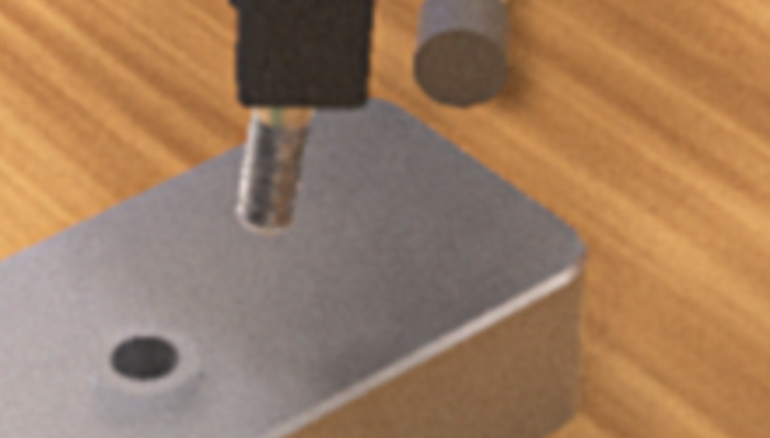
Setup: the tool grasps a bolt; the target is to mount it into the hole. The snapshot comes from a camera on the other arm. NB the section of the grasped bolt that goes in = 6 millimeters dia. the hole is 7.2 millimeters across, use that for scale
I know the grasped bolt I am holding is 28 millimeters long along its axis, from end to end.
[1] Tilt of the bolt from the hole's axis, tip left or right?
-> left

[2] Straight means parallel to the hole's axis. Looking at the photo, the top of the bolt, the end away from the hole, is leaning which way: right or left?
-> right
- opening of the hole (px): (144, 358)
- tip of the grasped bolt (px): (265, 215)
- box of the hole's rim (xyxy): [109, 335, 179, 381]
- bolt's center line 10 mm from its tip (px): (278, 136)
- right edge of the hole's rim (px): (179, 356)
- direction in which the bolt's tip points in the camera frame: [-0.13, 0.79, 0.61]
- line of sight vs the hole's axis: 50°
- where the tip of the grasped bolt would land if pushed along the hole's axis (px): (268, 353)
